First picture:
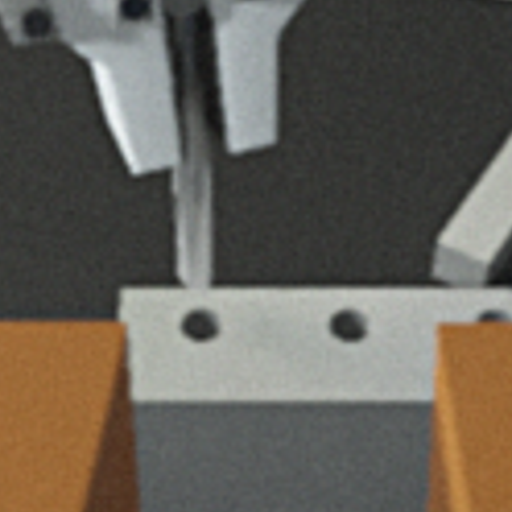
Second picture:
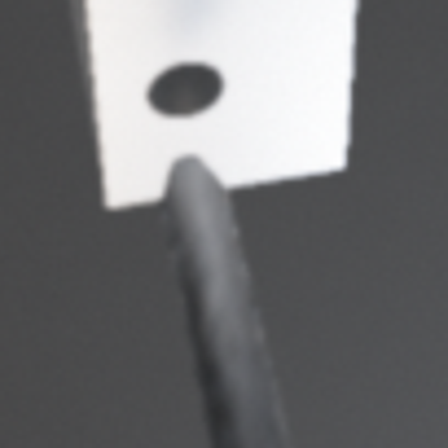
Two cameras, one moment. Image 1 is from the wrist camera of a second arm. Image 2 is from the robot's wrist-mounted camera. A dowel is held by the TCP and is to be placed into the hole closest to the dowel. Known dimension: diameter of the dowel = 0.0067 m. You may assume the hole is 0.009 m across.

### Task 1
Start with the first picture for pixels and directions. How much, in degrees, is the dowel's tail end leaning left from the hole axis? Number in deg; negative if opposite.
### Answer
0.6

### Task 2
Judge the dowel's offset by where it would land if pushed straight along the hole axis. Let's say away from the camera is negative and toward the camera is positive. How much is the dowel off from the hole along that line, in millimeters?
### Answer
-1.9 mm

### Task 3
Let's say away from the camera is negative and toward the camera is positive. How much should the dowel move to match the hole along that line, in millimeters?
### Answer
+1.9 mm

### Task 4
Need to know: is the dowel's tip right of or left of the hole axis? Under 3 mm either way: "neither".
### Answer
neither
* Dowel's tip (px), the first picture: (198, 287)
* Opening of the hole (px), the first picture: (201, 325)
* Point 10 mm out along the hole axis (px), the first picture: (200, 295)
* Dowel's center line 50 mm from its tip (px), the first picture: (187, 105)
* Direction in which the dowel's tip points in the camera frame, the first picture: [-0.03, 0.65, 0.76]
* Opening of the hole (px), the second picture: (185, 90)
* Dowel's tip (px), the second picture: (186, 165)
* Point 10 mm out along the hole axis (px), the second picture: (203, 157)
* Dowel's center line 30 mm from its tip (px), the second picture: (244, 421)
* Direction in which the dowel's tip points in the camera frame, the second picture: [-0.23, -0.63, 0.74]
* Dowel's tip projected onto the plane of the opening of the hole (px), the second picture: (169, 96)
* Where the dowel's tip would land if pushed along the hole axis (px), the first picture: (199, 317)
